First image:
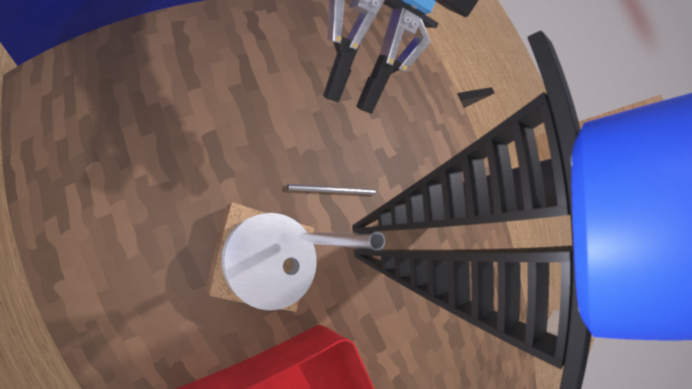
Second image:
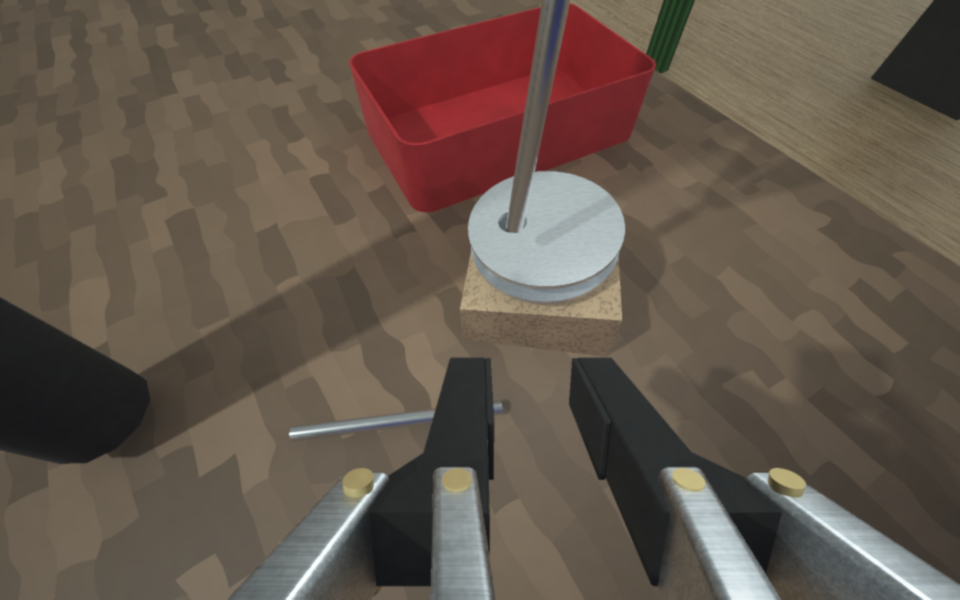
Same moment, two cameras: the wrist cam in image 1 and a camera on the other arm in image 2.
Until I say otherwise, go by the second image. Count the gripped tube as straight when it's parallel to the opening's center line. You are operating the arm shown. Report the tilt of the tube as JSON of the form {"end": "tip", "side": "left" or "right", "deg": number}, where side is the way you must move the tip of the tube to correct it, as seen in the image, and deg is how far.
{"end": "tip", "side": "right", "deg": 9}

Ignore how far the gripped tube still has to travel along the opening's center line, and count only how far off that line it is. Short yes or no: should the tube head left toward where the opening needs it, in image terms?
Yes

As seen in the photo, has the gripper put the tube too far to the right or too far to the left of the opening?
It has put it too far to the right.

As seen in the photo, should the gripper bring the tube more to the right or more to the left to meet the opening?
It should bring it more to the left.

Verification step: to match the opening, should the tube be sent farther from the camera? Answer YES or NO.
YES

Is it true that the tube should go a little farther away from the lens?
Yes

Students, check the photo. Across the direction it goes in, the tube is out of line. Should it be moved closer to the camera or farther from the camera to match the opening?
Farther

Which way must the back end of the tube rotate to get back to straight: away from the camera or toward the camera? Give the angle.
Toward the camera, 3°

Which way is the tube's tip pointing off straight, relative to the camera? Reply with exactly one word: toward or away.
toward
